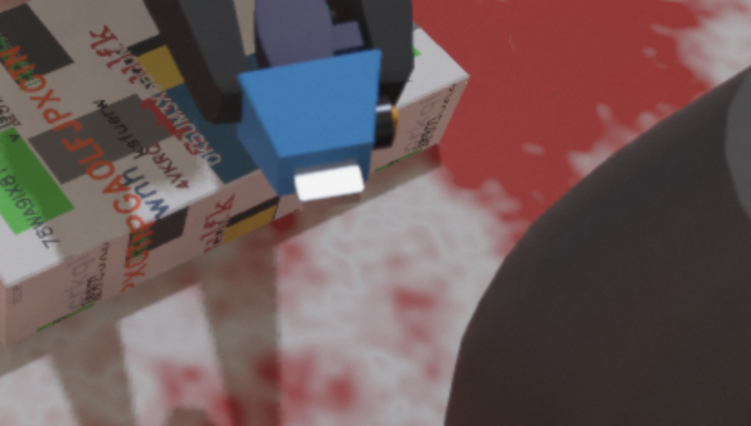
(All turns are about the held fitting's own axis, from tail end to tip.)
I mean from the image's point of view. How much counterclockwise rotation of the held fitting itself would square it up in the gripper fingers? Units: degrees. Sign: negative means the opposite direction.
-11

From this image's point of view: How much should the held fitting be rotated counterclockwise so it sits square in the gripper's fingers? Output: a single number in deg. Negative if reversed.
-11

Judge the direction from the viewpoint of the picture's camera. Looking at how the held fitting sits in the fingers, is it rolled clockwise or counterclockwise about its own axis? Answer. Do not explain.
counterclockwise
